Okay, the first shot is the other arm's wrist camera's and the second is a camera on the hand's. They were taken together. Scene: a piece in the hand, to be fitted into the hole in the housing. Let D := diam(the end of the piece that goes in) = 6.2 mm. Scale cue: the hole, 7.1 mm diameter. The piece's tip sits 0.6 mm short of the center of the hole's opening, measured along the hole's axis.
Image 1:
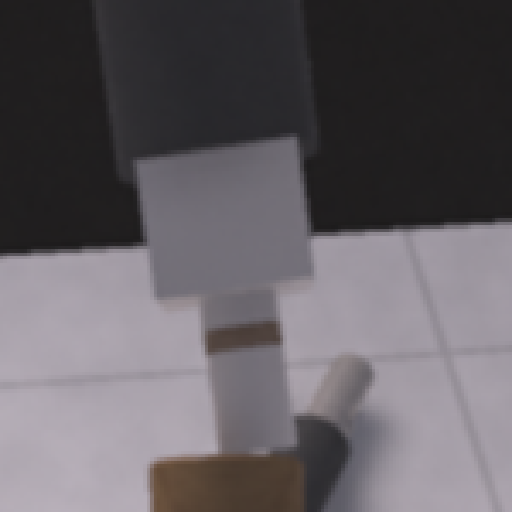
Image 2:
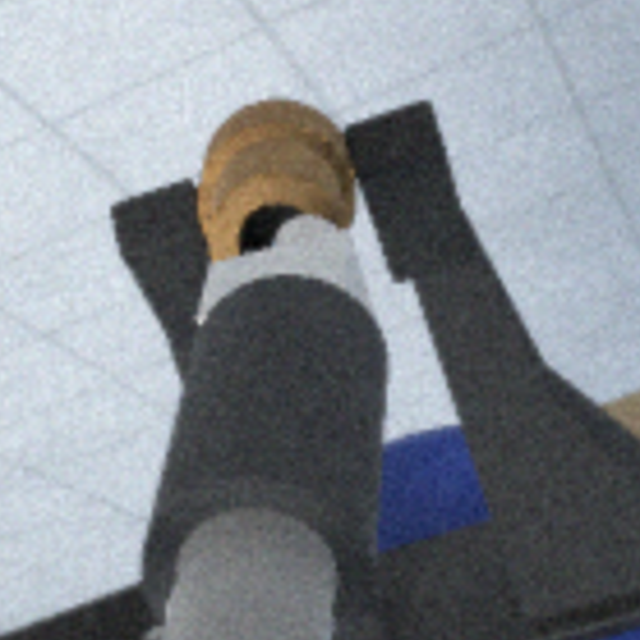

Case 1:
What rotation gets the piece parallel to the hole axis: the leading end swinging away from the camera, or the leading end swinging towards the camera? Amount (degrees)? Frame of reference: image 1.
6° towards

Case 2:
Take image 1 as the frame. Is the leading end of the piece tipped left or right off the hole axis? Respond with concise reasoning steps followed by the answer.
Leading end at (258, 451)
30 mm back along its center line: (205, 65)
If it were straight, that would be at (250, 74)
The difference has a component of 44.7 px left
At about 12.74 px/mm, that's 44.7 / 12.74 = 3.5 mm
Its back end leans asin(3.5 / 30) = 7° that way, so its leading end points right
Answer: right
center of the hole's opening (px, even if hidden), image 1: (225, 460)
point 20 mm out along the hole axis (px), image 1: (220, 212)
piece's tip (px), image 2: (308, 246)
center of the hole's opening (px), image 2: (276, 240)
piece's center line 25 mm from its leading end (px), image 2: (287, 377)
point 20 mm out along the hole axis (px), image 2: (275, 310)
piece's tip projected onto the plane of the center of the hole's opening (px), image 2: (308, 244)
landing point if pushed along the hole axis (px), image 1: (258, 458)

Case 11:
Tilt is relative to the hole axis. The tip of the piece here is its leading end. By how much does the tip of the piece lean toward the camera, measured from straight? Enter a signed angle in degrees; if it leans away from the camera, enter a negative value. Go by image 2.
8°

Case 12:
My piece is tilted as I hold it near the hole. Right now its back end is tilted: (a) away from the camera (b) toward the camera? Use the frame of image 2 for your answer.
a
